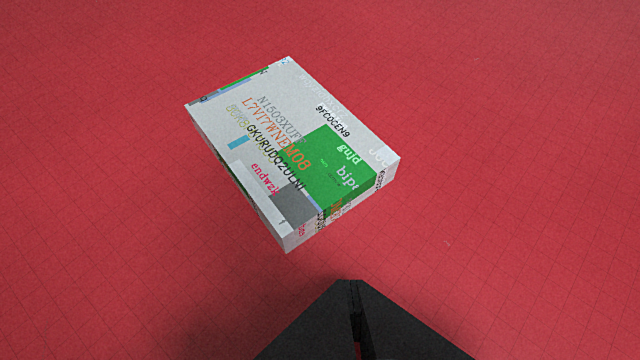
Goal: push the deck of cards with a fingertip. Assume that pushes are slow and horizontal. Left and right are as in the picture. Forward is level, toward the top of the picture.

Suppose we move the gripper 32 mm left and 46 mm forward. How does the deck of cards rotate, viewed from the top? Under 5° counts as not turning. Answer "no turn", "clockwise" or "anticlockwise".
clockwise

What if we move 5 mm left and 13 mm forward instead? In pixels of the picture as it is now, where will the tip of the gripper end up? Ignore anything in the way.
(335, 259)
